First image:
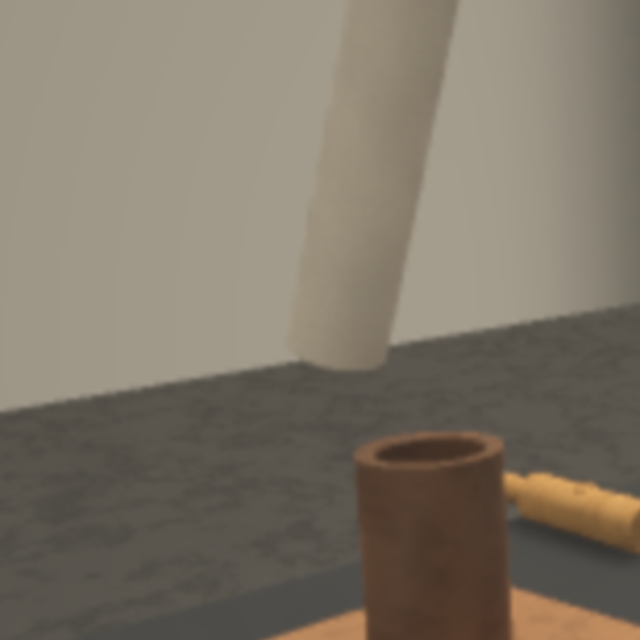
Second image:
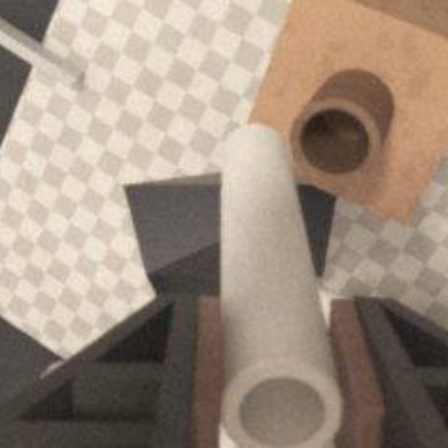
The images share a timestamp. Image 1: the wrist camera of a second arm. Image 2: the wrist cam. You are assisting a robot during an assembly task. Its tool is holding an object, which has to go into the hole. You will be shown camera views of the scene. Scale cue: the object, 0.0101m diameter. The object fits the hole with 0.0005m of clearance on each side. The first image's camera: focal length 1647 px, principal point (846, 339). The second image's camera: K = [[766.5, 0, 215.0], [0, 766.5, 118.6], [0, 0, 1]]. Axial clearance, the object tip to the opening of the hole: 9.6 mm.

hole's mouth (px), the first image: (429, 448)
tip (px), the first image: (335, 350)
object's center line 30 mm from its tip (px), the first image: (390, 67)
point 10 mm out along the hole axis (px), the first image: (423, 352)
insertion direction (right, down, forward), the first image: [0.01, 0.98, 0.19]
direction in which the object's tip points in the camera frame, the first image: [-0.27, 0.91, 0.30]
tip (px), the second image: (254, 154)
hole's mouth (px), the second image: (334, 143)
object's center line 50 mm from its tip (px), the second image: (275, 351)
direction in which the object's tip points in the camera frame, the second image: [0.01, -0.32, 0.95]
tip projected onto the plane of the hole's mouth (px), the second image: (270, 136)
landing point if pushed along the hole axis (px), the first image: (342, 440)
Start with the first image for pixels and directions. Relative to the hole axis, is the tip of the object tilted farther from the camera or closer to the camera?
farther
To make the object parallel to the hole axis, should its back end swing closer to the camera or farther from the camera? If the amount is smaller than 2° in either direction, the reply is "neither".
farther
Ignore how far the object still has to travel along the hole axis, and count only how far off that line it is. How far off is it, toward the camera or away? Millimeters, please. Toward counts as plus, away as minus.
-6.2 mm
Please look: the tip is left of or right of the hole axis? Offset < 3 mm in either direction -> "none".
left
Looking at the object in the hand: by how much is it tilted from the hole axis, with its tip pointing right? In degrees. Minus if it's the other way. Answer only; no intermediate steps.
-13
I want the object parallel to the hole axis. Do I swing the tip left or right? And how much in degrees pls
right, 13°
